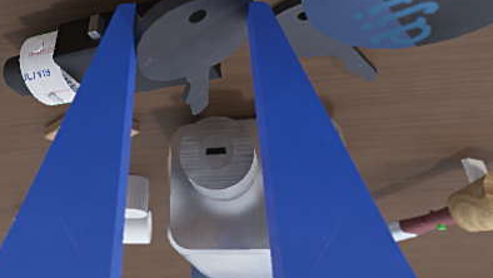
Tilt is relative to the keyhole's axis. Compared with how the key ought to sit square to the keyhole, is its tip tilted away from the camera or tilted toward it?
Away from the camera
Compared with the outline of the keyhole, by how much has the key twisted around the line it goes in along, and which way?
Anticlockwise, 24°.
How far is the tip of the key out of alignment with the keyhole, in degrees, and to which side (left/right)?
10 degrees, left
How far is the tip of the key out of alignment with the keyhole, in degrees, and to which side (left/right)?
10 degrees, left
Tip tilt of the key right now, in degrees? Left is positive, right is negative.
+10°
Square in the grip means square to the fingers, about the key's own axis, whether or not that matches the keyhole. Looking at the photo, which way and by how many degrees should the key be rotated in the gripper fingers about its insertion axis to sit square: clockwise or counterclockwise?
clockwise, 24°
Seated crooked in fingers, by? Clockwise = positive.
-24°
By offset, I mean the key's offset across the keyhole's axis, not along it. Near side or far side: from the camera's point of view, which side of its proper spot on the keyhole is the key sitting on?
Near side
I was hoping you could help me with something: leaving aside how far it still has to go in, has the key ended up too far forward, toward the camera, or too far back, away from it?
forward
